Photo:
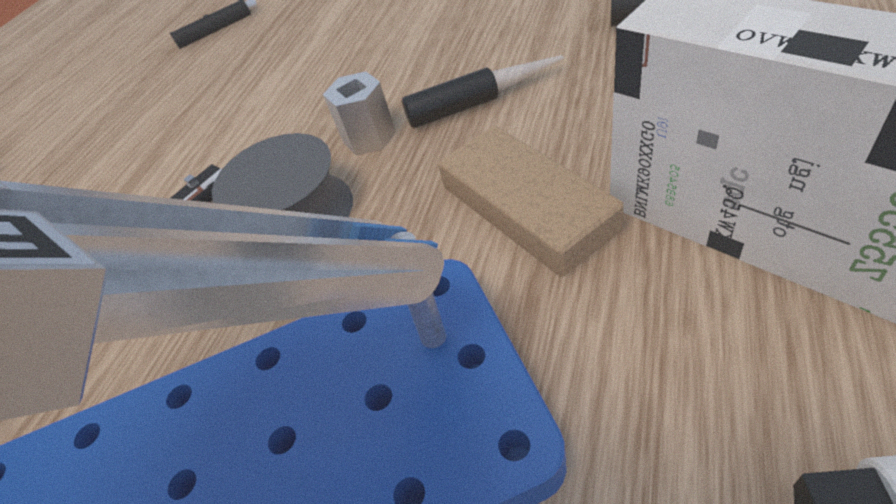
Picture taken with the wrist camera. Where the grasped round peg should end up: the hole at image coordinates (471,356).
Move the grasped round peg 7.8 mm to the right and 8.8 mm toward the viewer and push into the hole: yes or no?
No. Tilt the grasped round peg's back end 6.7 degrees toward the viewer, pivoting on its lower end. Then make that move, and guide it straight in.
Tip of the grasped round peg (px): (433, 337)
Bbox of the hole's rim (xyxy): [457, 343, 485, 368]
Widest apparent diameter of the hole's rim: 29 px
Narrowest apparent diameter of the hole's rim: 25 px
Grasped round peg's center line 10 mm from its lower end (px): (425, 313)
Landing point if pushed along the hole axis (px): (434, 340)
